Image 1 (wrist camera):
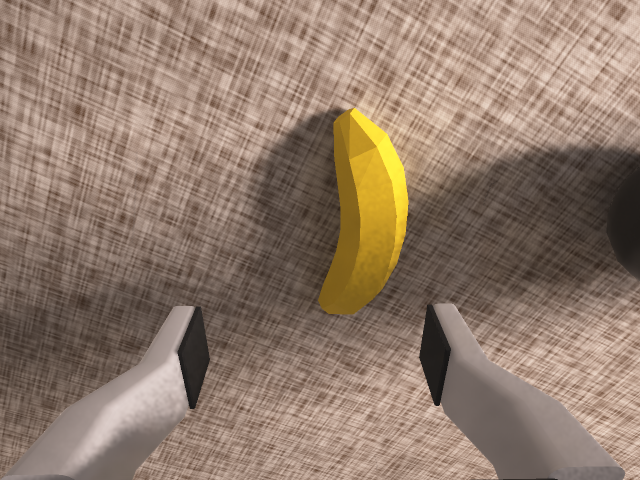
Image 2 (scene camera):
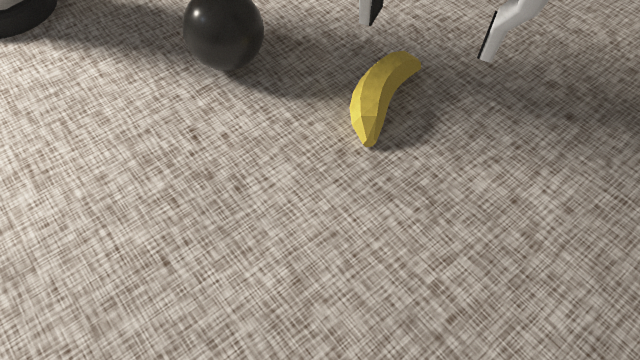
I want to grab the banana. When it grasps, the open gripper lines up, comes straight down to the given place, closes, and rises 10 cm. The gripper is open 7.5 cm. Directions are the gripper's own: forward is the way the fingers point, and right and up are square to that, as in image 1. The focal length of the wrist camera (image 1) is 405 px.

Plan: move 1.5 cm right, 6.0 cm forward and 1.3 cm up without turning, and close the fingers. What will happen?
It's held firmly, and lifts cleanly.

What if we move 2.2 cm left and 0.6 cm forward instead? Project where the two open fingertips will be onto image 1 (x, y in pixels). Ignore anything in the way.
(146, 322) and (356, 320)

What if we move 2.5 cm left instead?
(132, 334) and (350, 332)

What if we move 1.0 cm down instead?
(209, 355) and (419, 353)

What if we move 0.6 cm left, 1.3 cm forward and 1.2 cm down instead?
(203, 335) and (396, 333)
